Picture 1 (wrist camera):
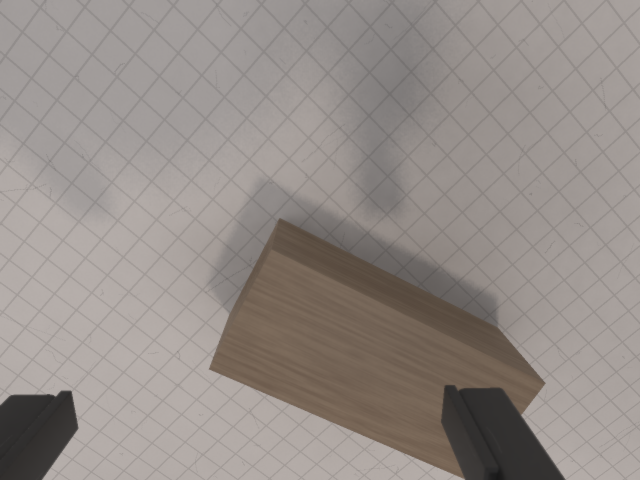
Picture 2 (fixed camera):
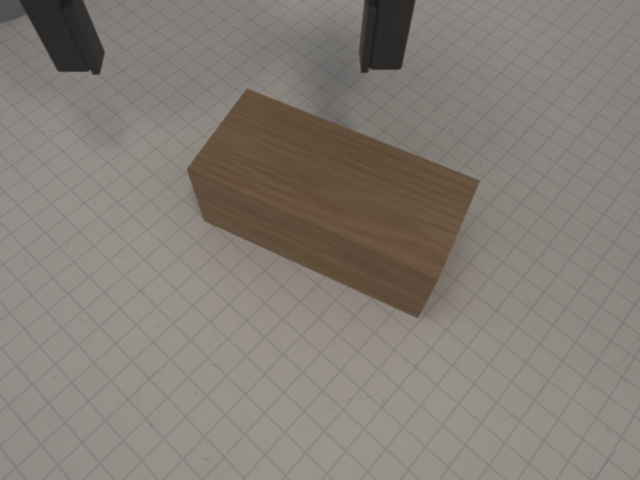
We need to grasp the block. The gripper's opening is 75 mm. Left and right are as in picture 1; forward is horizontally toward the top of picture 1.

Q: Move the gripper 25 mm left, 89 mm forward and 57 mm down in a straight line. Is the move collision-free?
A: Yes.
